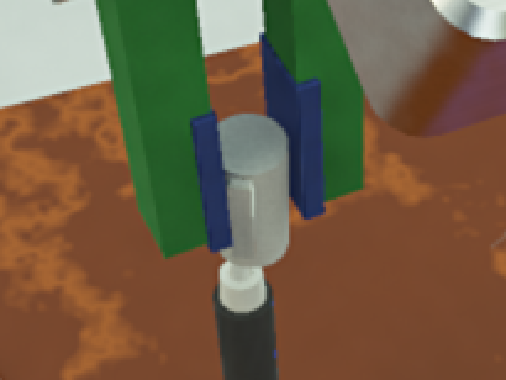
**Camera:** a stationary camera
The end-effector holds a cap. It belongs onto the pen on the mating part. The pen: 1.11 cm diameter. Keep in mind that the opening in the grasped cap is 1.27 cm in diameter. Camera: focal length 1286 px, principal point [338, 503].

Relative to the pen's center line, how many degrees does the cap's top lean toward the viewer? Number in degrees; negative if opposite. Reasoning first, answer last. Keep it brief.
If it were straight, the cap would be seen about 41° from end-on
It's seen about 38° from end-on
Its top leans 41 - 38 = 3° toward the viewer, so its bottom points away from the viewer
So: +3
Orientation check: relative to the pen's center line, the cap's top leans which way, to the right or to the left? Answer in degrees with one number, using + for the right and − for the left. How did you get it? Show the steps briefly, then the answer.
Bottom at [252, 239]
30 mm back along its center line: [248, 144]
If it were straight, that would be at [244, 138]
The difference has a component of 3.3 px to the right
At about 5.01 px/mm, that's 3.3 / 5.01 = 0.7 mm
Its top leans asin(0.7 / 30) = 1° that way, so its bottom points to the left
So: +1
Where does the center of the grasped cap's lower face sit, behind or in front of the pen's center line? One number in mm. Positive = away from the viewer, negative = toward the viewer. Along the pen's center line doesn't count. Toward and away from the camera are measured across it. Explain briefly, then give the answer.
Bottom at [252, 239], pen at [239, 258]
Gap along the axis ≈ 14.3 mm
Pushed straight on, it lands at [256, 281]
Its miss has a component of 24.7 px toward the viewer
Scale that way ≈ 3.36 px/mm
Offset = 24.7 / 3.36 = 7.4 mm
So: -7.4
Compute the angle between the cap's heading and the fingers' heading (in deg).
6°
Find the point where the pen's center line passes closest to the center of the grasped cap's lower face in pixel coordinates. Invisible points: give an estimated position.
[234, 215]
